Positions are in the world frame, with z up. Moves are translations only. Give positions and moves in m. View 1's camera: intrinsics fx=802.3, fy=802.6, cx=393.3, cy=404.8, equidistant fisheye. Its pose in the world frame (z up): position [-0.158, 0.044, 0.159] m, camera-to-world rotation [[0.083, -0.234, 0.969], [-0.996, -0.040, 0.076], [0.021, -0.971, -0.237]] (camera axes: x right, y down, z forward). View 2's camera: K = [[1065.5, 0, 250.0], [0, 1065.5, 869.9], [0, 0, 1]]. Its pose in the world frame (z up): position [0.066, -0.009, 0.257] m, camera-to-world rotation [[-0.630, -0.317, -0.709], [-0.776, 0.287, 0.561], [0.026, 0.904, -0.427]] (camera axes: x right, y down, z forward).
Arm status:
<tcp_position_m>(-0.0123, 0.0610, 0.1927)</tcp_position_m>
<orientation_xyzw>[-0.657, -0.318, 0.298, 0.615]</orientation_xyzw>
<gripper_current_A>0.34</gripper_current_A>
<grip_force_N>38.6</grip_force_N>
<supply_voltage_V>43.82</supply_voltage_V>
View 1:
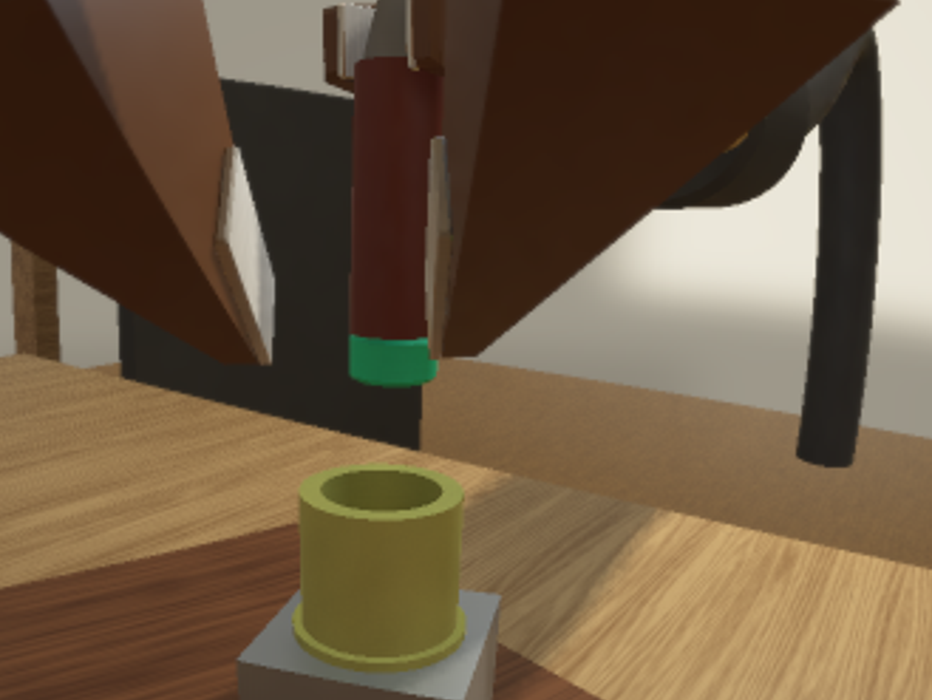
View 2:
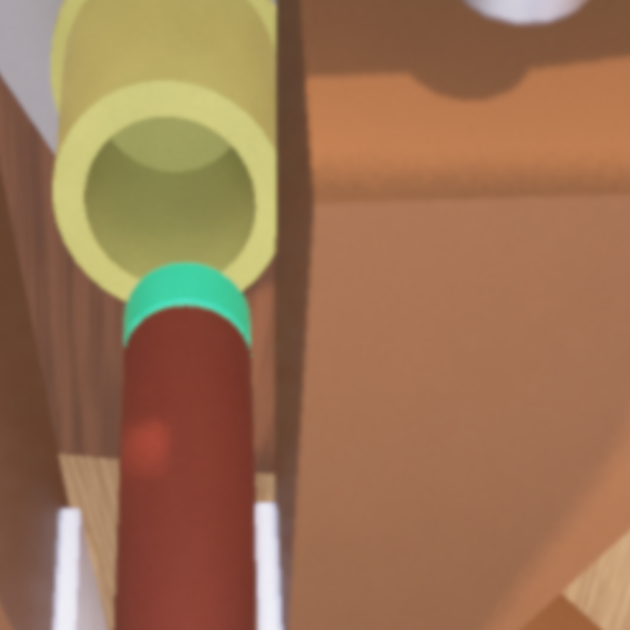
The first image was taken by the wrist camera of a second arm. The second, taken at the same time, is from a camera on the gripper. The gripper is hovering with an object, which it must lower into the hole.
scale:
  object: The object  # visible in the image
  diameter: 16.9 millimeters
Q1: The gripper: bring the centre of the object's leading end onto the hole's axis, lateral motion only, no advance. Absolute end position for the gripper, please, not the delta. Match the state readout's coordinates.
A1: (-0.0109, 0.0630, 0.1927)
